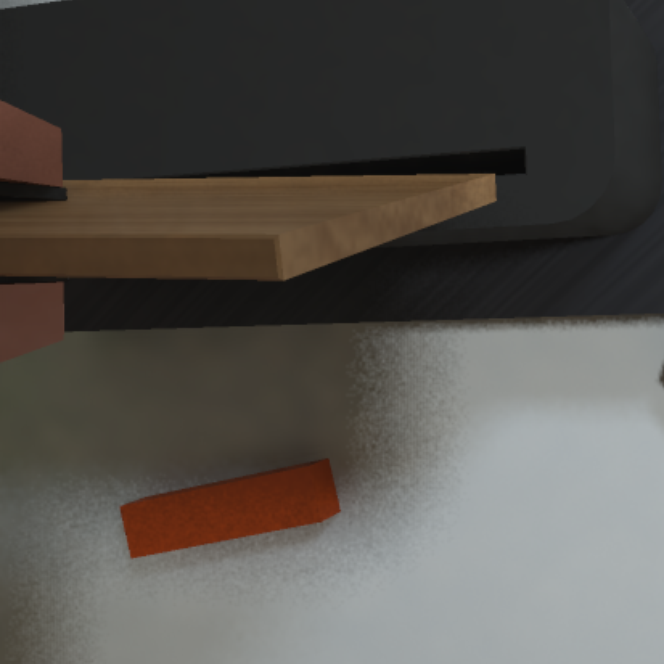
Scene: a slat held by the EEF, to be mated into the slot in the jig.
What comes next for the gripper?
Tilt the slat's back end 11° up in the image, pivoting on its leading end. Twist it 3° counterclockwise, as seen from its back end. Shift the slat 2.6 mm up in the image and 4.3 mm away from the camera. Then guide it straight in.
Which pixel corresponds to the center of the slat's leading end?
(190, 190)
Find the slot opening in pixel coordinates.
(273, 180)
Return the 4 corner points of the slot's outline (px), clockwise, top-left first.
(56, 186), (523, 148), (524, 173), (57, 207)
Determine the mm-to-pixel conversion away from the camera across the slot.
6.9
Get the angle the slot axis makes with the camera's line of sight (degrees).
34
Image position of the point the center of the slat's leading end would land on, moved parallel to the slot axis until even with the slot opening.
(300, 204)
